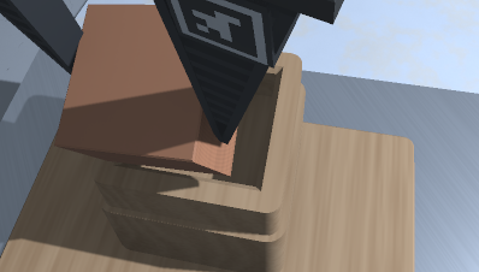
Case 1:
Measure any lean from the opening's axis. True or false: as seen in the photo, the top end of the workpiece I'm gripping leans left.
True
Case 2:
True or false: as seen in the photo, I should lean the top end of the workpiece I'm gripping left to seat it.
False
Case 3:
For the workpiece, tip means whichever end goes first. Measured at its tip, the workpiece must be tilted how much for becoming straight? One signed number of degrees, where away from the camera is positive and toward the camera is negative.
-15°
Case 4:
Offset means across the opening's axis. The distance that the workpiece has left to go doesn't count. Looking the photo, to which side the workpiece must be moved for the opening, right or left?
Right
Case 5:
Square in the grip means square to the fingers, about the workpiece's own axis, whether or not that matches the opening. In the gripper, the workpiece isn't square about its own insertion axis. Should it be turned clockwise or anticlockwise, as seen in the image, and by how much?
clockwise, 17°
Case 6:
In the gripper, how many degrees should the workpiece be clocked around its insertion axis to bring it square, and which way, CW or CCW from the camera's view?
17° CW
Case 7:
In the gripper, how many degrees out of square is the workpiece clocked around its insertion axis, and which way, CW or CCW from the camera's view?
17° CCW
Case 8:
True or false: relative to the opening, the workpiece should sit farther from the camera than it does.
True
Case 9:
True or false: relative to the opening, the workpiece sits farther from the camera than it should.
False
